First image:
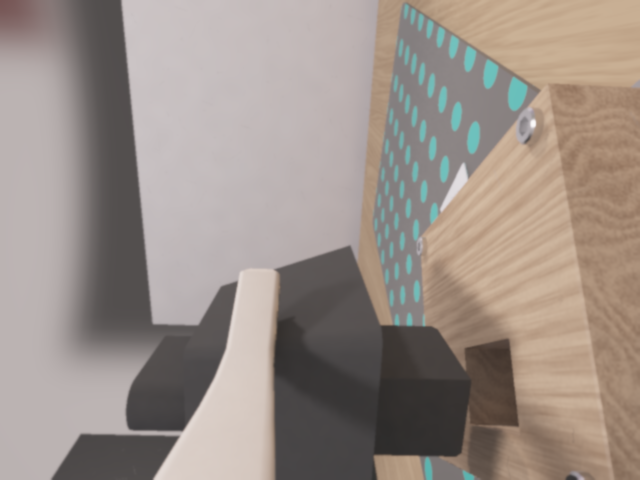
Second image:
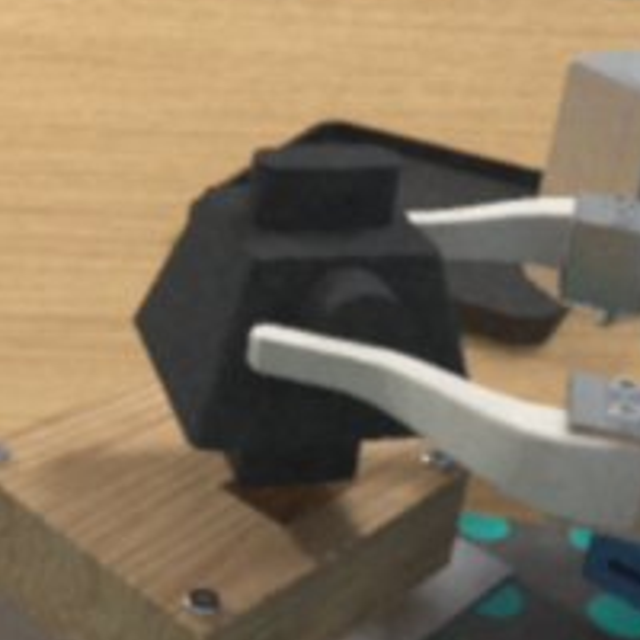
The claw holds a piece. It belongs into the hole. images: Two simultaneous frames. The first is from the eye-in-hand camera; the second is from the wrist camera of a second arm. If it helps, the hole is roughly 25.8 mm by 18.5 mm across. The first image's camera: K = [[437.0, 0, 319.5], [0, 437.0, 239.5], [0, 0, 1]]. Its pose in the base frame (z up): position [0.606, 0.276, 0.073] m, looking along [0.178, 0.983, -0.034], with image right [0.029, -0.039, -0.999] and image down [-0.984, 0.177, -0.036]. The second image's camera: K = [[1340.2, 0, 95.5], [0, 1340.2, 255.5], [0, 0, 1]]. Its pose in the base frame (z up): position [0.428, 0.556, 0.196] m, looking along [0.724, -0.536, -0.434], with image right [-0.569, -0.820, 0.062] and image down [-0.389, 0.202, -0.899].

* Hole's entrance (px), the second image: (289,484)
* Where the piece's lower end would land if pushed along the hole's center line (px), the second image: (278,491)
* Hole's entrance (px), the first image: (487,385)

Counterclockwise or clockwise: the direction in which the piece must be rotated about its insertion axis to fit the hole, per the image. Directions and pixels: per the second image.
counterclockwise

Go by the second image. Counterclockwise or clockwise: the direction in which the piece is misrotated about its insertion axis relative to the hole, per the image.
clockwise
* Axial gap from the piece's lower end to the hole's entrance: 8 mm
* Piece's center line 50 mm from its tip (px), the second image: (314,245)
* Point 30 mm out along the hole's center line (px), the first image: (355,382)
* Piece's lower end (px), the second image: (282,461)

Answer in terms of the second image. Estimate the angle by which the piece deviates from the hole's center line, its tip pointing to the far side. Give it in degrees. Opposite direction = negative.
0
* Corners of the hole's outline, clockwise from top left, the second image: (217,486), (295,444), (361,482), (284,528)

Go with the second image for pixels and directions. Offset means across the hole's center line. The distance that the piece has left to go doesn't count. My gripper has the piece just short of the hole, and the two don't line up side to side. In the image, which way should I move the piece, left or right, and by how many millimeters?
Right, 2 mm

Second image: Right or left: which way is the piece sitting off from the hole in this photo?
left
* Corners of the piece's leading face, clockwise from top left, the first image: (437,328), (471,380), (461,453), (430,388)

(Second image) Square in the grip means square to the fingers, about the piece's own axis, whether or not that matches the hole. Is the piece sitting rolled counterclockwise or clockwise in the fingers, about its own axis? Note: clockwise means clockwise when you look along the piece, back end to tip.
Counterclockwise
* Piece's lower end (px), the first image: (448,385)
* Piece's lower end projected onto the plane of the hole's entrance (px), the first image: (481,386)
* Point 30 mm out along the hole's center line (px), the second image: (308,363)

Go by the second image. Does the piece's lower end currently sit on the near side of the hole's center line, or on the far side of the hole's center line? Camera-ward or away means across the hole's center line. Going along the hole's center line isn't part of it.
Near side
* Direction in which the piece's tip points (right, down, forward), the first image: [1.00, 0.04, 0.03]
